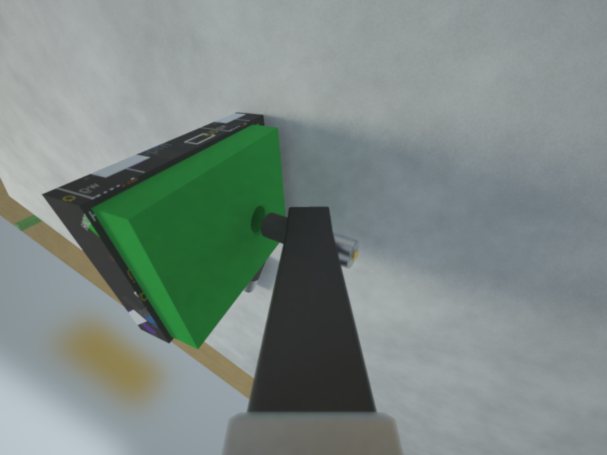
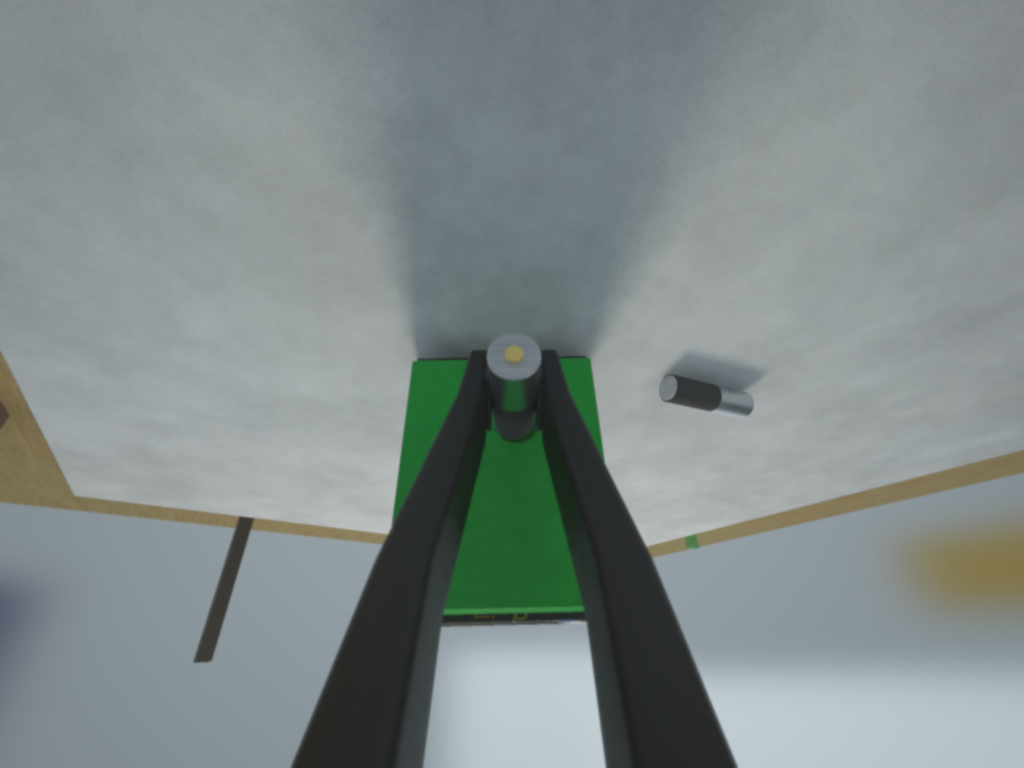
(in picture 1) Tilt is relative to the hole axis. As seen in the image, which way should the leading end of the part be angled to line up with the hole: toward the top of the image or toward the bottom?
bottom
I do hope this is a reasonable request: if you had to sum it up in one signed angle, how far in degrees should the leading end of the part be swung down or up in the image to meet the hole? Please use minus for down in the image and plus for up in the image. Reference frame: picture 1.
-5°
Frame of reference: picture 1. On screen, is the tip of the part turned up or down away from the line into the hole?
up
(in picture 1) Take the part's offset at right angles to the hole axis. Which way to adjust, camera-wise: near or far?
Far.
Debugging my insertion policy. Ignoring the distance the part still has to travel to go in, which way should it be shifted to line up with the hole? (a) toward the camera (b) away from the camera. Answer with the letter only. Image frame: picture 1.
b
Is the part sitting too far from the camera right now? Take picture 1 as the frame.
No
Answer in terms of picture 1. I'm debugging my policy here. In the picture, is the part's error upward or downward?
Downward
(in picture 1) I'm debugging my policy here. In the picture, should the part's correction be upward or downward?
Upward
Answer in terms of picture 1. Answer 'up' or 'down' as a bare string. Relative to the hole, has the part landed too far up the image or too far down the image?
down
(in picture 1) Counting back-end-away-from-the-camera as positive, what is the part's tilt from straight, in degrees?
-5 degrees
